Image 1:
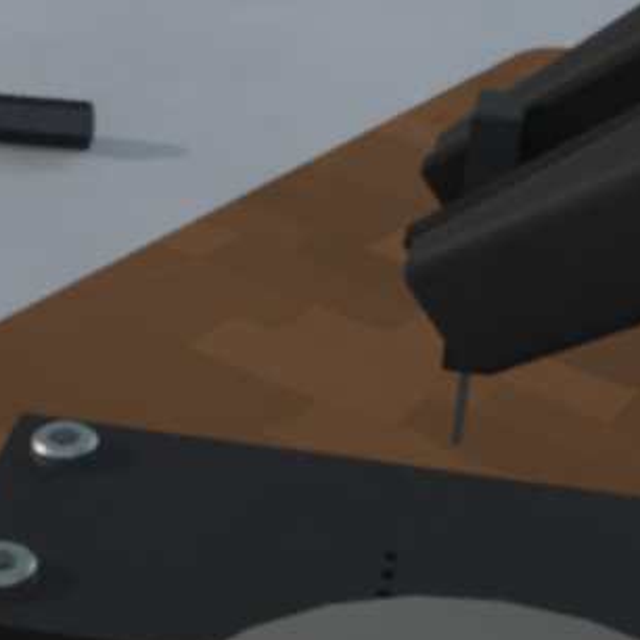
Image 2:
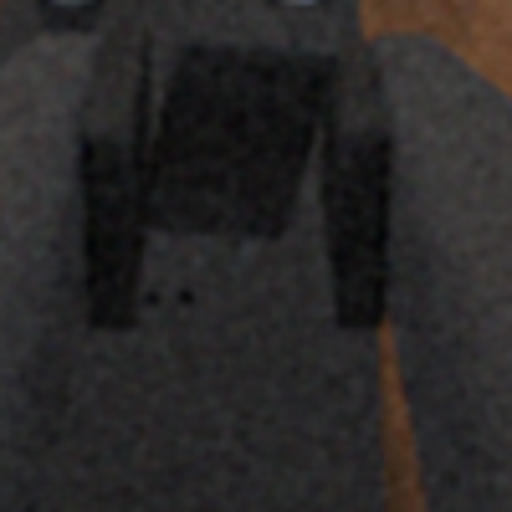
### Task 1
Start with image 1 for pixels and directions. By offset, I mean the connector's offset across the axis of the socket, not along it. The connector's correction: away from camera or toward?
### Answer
Toward the camera.
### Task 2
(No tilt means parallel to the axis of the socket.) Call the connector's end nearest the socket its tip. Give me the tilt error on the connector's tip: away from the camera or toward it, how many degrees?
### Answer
Toward the camera, 8.2°
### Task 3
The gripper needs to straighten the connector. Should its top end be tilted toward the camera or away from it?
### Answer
toward
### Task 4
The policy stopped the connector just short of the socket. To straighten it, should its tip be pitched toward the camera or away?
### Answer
Its tip should be pitched away from the camera.
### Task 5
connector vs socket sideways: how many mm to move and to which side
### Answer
4 mm, left
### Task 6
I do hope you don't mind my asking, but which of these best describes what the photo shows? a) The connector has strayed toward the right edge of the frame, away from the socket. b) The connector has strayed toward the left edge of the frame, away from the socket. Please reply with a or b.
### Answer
a
